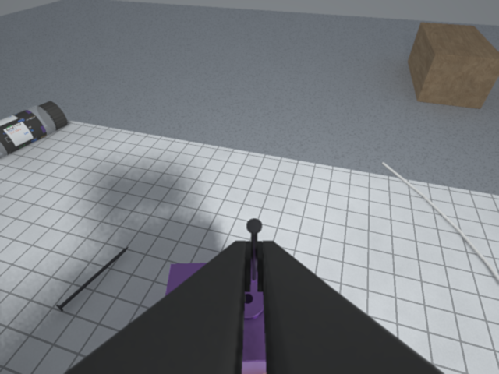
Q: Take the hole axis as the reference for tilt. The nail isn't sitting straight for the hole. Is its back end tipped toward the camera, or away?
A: Toward

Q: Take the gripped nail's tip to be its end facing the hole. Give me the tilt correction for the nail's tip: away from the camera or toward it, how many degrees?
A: Toward the camera, 6.5°

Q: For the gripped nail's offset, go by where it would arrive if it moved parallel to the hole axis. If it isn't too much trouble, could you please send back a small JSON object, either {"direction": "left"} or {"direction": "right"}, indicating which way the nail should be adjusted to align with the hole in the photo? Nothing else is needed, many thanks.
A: {"direction": "left"}

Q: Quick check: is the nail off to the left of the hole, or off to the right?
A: It's off to the right.
